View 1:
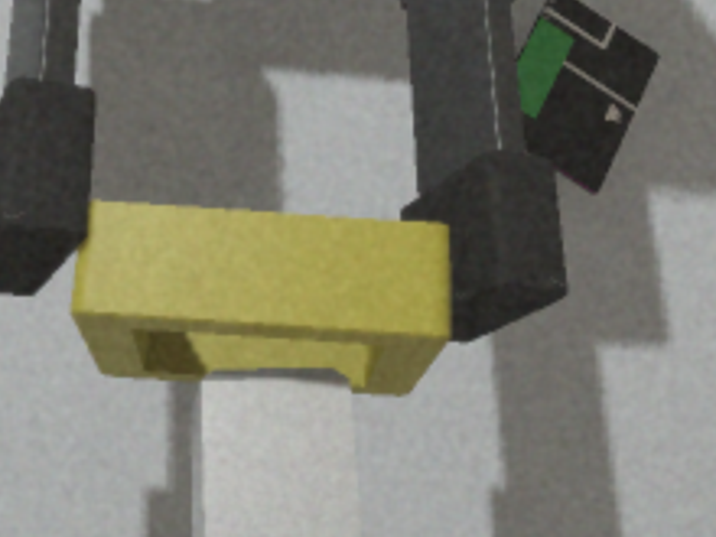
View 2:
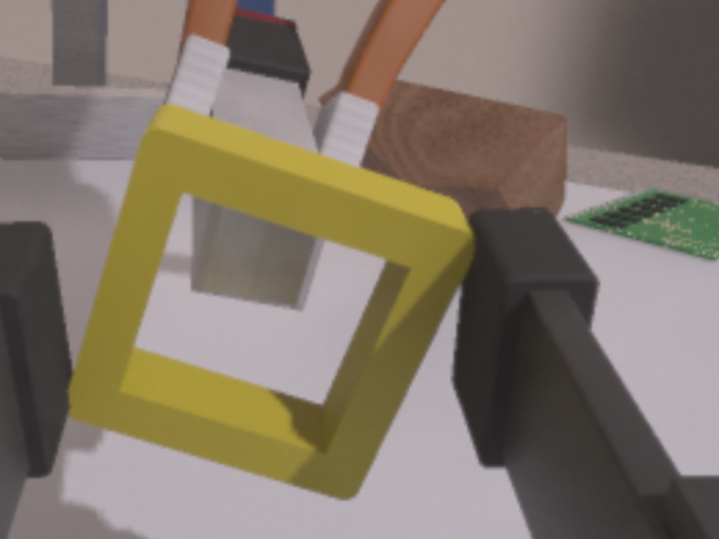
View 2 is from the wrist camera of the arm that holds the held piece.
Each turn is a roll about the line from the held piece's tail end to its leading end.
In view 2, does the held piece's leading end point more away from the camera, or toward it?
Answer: away

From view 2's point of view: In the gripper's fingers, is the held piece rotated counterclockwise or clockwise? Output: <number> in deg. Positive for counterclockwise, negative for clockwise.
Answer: -20
